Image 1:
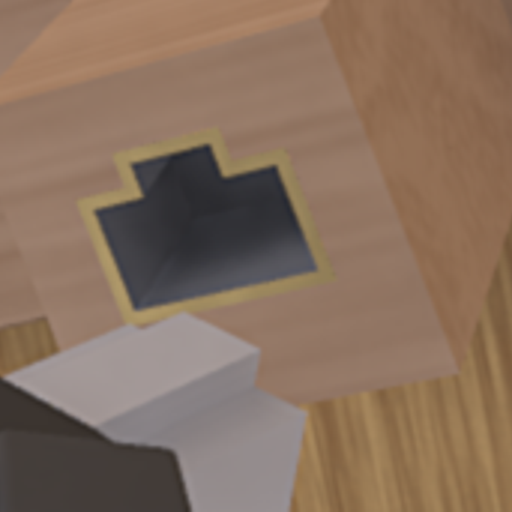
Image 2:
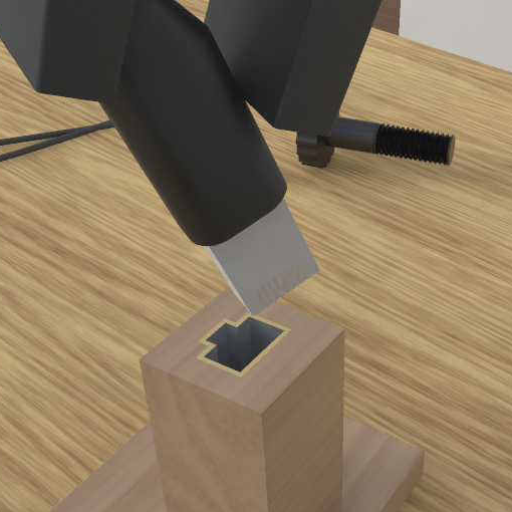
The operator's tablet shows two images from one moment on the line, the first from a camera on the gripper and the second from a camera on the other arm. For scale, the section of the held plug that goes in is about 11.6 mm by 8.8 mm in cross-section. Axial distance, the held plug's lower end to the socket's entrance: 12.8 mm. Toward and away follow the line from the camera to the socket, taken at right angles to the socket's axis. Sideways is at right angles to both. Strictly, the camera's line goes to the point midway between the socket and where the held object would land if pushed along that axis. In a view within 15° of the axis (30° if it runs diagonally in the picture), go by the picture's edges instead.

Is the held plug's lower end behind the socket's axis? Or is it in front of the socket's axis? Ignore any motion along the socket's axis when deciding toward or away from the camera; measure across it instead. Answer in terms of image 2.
in front
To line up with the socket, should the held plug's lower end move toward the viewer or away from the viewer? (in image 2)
away
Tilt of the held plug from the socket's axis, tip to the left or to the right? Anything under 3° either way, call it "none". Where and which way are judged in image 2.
right
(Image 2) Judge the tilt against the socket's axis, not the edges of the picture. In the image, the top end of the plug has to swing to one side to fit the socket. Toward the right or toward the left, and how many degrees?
Toward the right, 20.9°
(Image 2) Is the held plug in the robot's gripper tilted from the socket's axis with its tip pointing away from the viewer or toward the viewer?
away
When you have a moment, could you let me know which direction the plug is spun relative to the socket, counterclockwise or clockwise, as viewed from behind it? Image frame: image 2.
Clockwise
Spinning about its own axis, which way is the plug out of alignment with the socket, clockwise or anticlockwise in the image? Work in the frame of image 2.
It's out clockwise.
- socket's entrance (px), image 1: (204, 239)
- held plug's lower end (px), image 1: (208, 419)
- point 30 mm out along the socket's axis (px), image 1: (57, 477)
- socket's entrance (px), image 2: (244, 343)
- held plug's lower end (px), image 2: (277, 283)
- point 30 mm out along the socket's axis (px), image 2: (231, 168)
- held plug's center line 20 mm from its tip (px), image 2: (216, 177)
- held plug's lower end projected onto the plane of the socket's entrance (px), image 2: (280, 351)
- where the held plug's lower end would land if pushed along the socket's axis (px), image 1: (259, 322)
